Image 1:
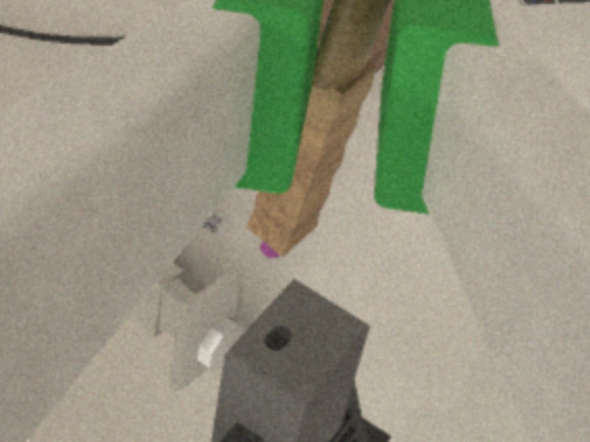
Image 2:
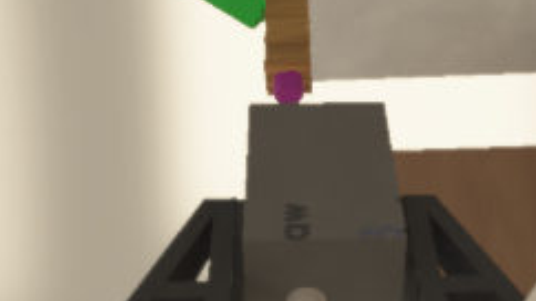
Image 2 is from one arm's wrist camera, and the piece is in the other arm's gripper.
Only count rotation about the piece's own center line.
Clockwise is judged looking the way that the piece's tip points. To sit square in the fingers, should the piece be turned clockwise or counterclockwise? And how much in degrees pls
31 degrees counterclockwise
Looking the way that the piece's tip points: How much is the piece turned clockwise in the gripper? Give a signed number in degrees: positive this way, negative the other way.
31
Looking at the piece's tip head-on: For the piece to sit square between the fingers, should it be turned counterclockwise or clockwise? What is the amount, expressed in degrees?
31 degrees clockwise
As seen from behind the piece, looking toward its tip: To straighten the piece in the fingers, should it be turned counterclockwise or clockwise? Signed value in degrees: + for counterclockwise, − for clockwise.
31
